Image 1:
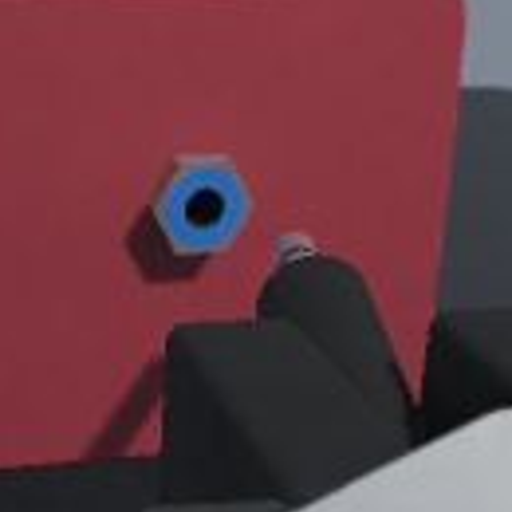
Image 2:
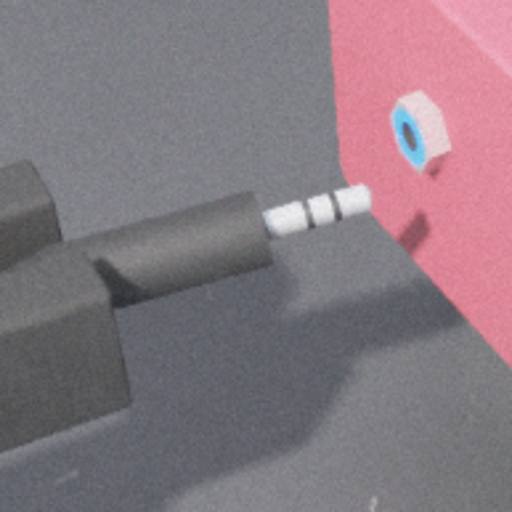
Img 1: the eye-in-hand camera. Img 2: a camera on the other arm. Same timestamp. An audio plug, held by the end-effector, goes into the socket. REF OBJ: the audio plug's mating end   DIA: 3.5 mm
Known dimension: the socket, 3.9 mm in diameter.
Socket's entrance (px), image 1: [204, 208]
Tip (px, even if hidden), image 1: [293, 248]
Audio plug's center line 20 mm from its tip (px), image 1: [322, 337]
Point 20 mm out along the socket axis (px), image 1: [280, 267]
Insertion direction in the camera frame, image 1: [-0.17, -0.43, 0.89]
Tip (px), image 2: [371, 196]
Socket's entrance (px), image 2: [409, 136]
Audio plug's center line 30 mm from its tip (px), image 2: [134, 263]
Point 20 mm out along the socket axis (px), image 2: [268, 191]
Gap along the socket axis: 9 mm
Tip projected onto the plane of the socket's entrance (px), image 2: [432, 172]
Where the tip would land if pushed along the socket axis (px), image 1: [259, 223]

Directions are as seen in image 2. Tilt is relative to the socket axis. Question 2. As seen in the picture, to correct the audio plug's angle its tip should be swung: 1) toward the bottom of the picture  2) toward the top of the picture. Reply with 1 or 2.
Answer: 2

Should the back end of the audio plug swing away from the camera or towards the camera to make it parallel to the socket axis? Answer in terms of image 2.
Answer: Towards

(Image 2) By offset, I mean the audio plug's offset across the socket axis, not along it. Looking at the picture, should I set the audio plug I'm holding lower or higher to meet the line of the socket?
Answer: higher

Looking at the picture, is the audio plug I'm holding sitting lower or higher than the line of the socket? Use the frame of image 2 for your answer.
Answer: lower

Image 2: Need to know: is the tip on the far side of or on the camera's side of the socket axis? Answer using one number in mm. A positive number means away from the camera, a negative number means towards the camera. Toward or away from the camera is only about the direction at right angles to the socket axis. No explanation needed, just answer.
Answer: -3

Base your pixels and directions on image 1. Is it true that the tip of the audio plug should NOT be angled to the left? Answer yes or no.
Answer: no

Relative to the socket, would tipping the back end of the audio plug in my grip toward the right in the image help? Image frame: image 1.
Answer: Yes
